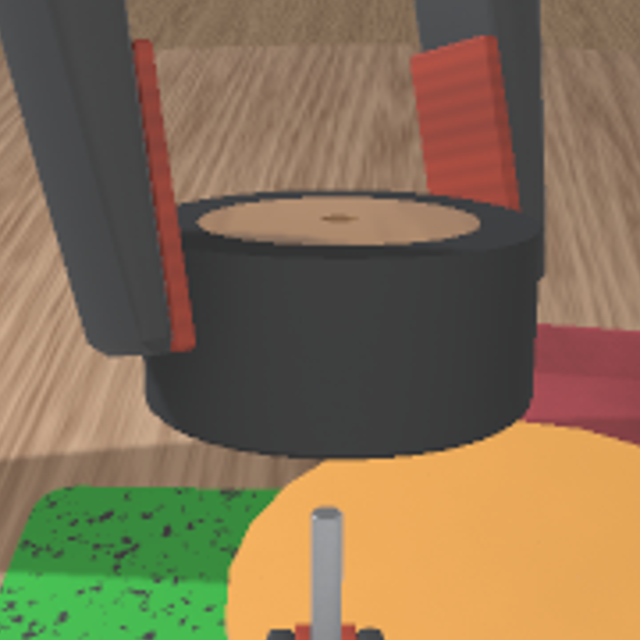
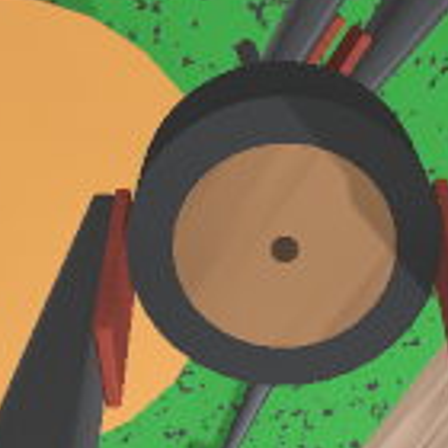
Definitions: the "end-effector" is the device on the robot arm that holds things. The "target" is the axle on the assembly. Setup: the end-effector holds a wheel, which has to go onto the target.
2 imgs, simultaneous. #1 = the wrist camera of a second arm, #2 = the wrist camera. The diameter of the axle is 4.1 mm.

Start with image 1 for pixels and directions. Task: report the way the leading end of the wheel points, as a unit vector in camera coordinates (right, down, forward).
[0.00, 0.91, 0.42]
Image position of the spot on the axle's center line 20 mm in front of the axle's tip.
(328, 365)
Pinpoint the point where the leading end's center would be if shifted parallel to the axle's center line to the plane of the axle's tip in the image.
(337, 500)
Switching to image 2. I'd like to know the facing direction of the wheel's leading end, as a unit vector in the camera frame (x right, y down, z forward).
[-0.01, -0.24, 0.97]
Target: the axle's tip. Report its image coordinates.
(290, 163)
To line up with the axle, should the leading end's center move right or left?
Right
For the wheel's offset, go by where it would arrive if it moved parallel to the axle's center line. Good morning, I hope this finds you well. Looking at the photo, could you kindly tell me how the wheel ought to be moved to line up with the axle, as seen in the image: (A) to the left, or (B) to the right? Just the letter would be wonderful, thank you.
B
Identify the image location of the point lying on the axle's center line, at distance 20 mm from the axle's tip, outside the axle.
(301, 193)
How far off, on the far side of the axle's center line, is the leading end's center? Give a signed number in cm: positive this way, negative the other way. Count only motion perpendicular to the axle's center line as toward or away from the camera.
0.09
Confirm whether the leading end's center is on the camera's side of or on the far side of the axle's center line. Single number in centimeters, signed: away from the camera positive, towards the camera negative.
0.09
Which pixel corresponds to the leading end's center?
(280, 197)
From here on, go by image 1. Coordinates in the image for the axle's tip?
(327, 512)
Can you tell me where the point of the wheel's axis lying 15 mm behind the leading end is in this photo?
(339, 273)
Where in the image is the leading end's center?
(338, 393)
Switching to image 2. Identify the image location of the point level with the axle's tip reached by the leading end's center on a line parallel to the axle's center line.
(273, 174)
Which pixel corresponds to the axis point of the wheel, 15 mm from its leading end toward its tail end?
(283, 232)
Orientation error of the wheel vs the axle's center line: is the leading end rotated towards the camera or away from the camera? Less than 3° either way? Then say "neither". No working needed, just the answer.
Towards
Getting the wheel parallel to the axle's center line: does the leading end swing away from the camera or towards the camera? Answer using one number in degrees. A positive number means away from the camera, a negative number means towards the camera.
4
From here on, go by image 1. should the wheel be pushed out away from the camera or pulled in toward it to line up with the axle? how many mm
pulled in toward the camera, 3.3 mm
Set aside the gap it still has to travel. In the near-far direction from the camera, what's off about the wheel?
It's too far from the camera.
